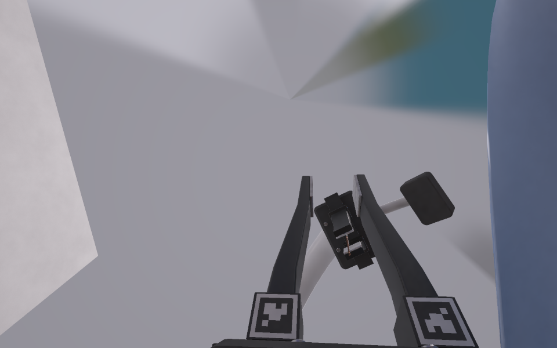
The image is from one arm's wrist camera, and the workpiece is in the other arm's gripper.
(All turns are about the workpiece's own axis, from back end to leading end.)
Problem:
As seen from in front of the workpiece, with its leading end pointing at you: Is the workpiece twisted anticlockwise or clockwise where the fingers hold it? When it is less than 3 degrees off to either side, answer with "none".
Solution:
Clockwise
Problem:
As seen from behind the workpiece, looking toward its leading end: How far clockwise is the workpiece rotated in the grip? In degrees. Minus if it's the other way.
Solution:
-18
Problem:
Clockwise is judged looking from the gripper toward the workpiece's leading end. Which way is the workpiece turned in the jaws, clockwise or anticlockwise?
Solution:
Anticlockwise
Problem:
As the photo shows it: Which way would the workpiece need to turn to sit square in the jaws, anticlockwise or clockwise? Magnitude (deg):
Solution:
18 degrees anticlockwise
